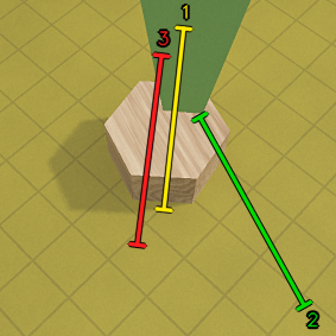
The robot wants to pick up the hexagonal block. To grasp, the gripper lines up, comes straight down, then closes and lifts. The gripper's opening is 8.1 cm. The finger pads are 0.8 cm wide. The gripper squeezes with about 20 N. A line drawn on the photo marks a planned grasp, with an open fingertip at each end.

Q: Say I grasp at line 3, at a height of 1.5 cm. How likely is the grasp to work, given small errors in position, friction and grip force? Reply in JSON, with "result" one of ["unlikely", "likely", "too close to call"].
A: {"result": "likely"}
